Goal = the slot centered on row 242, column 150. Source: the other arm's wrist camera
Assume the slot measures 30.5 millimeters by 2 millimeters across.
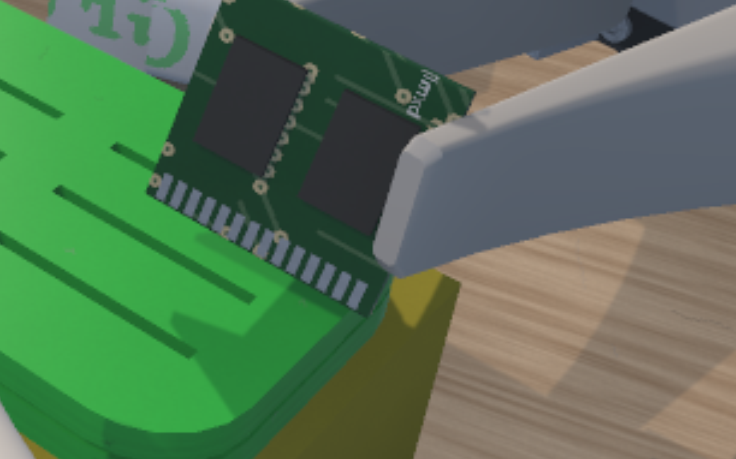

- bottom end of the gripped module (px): (254, 252)
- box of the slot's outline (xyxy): [51, 184, 257, 304]
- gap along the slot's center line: 6.4 mm
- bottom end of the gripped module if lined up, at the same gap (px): (155, 203)
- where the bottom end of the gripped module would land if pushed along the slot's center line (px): (247, 291)

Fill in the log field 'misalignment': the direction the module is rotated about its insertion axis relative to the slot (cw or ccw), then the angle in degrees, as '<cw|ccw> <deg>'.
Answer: ccw 7

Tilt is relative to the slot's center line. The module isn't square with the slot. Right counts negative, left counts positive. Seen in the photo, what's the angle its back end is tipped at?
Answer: -12°

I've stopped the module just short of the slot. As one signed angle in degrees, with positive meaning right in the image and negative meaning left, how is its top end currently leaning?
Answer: 12°

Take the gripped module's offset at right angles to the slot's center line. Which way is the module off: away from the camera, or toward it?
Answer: toward

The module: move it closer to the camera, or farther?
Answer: Farther

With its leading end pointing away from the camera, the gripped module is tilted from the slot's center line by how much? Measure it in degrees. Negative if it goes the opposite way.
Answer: -14

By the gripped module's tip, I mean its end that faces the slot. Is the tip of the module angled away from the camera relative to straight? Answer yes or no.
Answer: no

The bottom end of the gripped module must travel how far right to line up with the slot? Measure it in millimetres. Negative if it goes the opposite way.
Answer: -12.7

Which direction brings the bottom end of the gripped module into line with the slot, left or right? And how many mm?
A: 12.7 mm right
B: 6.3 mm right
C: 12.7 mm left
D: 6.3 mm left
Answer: C

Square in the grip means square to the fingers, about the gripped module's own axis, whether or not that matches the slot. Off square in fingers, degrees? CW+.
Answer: -20°

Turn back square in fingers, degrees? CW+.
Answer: +20°
